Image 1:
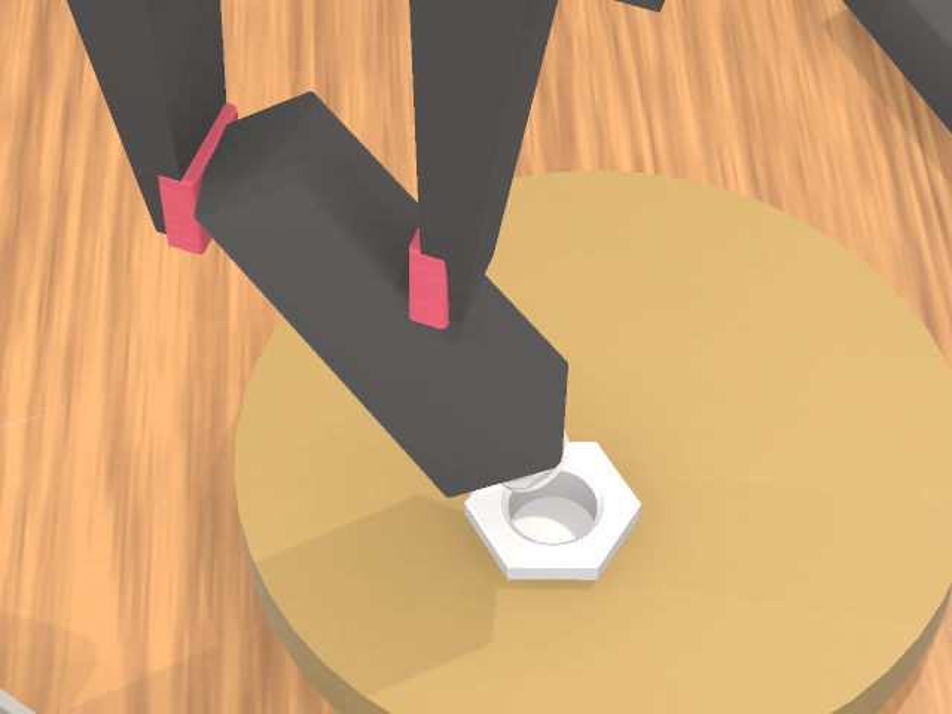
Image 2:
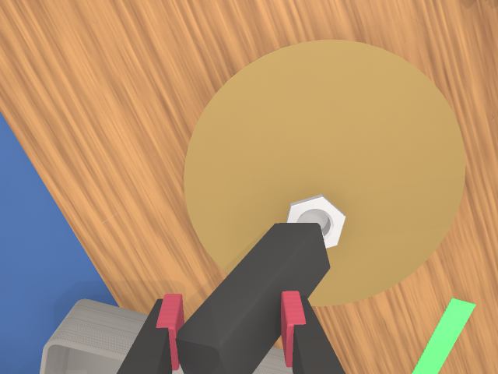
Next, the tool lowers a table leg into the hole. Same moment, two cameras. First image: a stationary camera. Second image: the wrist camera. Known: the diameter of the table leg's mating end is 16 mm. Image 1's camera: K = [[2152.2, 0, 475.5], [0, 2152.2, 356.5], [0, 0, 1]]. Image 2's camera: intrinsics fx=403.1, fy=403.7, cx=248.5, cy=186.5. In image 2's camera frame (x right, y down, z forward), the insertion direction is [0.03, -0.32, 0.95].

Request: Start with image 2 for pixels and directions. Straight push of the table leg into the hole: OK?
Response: Not yet. Swing the table leg's back end 30 degrees to the right, pivoting on its tip. Shift the table leg 3.5 mm to the right and 1.4 mm away from the viewer. Then guide it straight in.
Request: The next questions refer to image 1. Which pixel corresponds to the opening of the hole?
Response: (552, 502)
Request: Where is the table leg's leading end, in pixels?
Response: (535, 459)
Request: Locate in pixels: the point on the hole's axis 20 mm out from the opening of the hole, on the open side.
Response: (553, 441)
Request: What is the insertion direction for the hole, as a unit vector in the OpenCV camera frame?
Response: [0.02, 0.62, 0.79]
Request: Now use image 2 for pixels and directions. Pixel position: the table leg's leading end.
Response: (310, 235)
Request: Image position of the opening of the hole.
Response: (314, 226)
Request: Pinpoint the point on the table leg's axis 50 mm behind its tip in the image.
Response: (262, 293)
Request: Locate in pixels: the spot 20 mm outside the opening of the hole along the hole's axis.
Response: (319, 243)
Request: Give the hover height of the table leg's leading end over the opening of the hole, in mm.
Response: 12.0 mm
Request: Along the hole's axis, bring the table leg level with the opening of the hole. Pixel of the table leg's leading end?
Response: (307, 225)
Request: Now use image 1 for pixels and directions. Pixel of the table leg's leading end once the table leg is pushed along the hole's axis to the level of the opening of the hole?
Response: (534, 495)
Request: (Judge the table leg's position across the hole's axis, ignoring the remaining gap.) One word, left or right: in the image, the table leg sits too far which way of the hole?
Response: left
